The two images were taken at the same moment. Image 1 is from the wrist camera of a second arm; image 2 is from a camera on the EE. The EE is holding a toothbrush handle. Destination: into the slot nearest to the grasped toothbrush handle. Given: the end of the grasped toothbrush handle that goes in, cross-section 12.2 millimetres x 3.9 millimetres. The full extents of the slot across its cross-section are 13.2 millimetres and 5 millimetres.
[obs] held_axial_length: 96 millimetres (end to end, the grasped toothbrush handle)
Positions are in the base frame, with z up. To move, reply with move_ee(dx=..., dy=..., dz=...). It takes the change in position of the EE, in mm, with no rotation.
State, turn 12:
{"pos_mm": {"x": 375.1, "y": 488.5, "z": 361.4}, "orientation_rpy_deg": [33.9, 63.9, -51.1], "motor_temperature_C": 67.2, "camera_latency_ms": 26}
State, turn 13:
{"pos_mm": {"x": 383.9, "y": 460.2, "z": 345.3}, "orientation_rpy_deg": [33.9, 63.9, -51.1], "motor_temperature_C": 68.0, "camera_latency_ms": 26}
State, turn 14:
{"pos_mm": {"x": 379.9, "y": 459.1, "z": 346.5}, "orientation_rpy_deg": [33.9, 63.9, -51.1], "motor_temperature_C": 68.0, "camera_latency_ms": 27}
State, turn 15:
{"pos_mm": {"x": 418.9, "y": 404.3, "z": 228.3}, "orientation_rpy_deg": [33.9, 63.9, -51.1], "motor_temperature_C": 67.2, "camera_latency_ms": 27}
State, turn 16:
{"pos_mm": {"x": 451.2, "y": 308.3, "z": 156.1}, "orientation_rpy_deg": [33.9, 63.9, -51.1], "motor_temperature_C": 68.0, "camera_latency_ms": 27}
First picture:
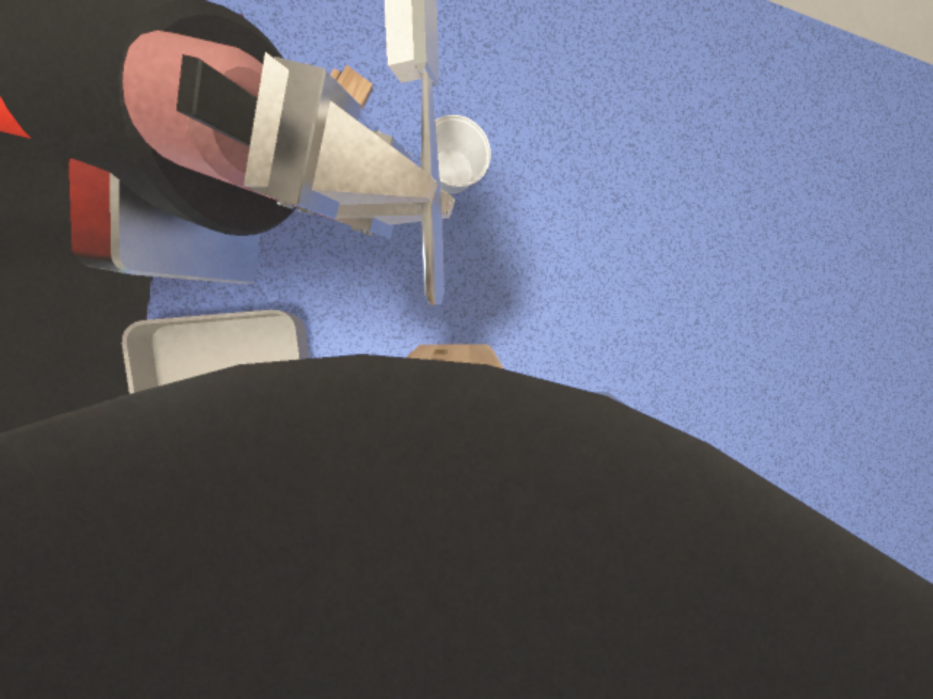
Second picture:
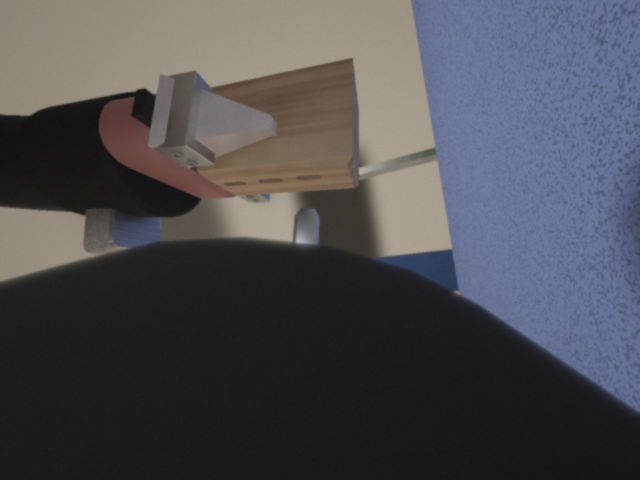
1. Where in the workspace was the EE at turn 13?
{"x": 383.9, "y": 460.2, "z": 345.3}
